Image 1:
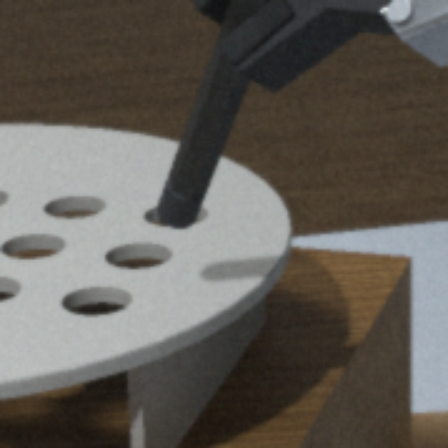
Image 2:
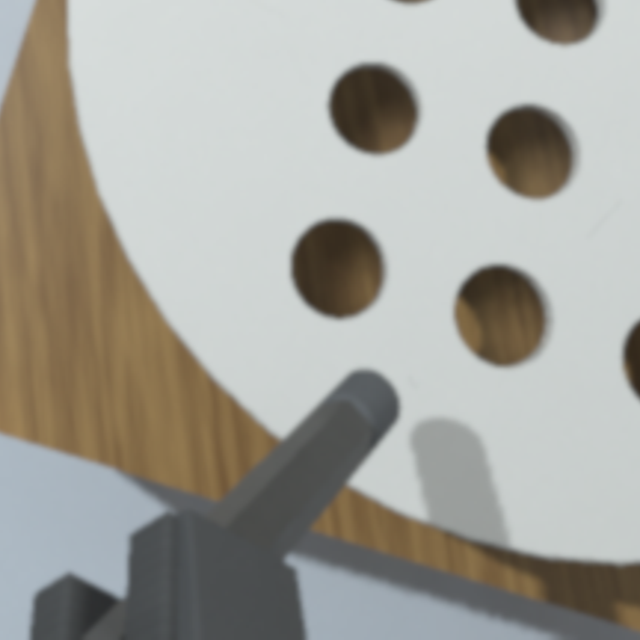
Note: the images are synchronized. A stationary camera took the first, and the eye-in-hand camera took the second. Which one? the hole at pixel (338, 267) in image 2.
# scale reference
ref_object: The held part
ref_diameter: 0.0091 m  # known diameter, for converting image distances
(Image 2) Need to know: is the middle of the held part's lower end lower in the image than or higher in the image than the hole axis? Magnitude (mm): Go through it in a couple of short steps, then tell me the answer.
Leading end at (372, 398), hole at (338, 267)
Gap along the axis ≈ 19.5 mm
Pushed straight in, it lands at (352, 390)
Its miss has a component of 122.3 px down in the image
Scale that way ≈ 6.61 px/mm
Offset = 122.3 / 6.61 = 18.5 mm
So: lower, 18.5 mm

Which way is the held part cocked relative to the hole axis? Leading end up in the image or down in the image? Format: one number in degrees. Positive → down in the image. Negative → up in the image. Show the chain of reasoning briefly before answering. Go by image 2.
Leading end at (372, 398)
30 mm back along its center line: (287, 491)
If it were straight, that would be at (412, 415)
The difference has a component of 81.3 px down in the image
At about 9.26 px/mm, that's 81.3 / 9.26 = 8.8 mm
Its tail end leans asin(8.8 / 30) = 17° that way, so its leading end points up in the image
So: -17

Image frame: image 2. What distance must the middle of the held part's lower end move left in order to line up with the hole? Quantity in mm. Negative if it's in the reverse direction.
1.3
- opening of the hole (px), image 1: (96, 300)
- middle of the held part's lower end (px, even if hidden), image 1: (175, 215)
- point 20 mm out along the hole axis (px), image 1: (91, 217)
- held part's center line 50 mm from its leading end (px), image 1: (233, 61)
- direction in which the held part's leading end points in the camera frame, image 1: [-0.15, 0.58, 0.80]
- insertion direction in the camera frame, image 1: [0.08, 0.92, 0.38]
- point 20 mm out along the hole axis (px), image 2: (356, 262)
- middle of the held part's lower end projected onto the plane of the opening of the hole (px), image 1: (179, 297)

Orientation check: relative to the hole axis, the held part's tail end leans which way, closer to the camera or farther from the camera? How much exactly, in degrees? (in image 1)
closer, 32°

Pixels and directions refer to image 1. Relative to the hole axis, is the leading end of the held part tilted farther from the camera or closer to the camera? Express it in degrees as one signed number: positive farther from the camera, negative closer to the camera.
32
